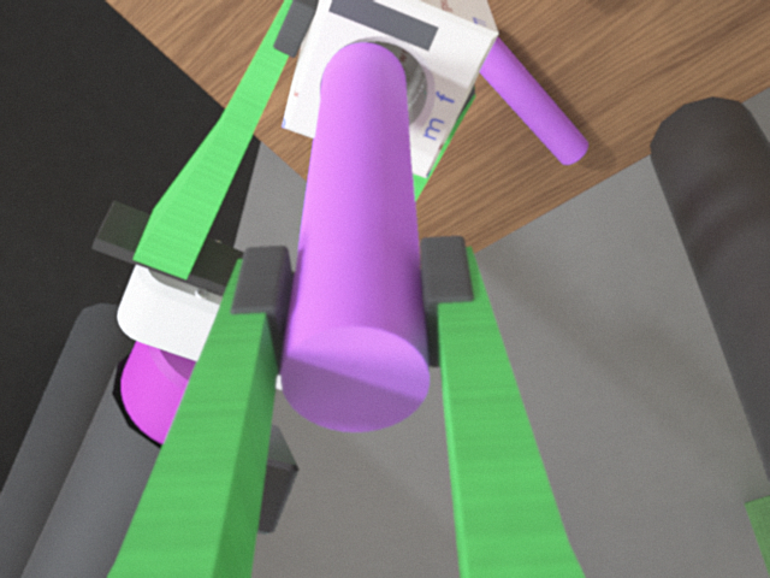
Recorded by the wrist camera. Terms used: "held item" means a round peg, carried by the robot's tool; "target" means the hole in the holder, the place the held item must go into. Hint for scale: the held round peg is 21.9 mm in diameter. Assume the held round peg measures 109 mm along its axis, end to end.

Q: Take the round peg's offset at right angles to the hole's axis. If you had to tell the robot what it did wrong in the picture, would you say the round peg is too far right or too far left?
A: I'd say it's too far left.
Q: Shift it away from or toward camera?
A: Away
